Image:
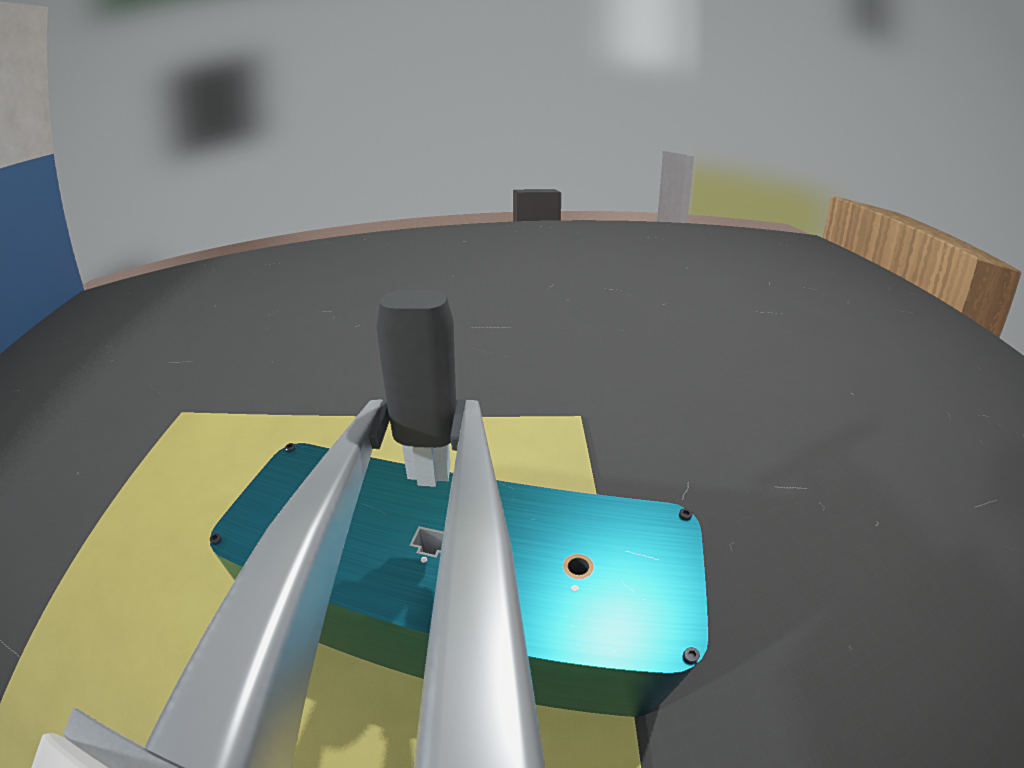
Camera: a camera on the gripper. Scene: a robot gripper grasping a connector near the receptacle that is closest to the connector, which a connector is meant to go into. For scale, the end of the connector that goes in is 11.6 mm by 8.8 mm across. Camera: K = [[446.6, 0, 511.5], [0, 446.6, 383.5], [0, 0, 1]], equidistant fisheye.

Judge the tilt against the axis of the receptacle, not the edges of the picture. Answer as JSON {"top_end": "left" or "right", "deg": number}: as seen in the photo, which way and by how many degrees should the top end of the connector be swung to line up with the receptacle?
{"top_end": "left", "deg": 2}
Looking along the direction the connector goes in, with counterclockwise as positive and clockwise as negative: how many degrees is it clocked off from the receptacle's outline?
13°
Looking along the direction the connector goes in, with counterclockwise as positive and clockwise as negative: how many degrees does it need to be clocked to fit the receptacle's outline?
-13°
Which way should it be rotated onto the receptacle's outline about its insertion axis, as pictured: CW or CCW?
CW
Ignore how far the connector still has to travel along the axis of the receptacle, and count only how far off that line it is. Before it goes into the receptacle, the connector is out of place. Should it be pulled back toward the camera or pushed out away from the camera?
Pulled back
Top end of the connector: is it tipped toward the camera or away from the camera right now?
toward
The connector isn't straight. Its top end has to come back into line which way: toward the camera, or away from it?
away
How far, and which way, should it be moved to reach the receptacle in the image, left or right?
2.9 mm left
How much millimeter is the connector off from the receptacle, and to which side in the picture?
2.9 mm to the right
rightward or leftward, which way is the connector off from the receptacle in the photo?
rightward
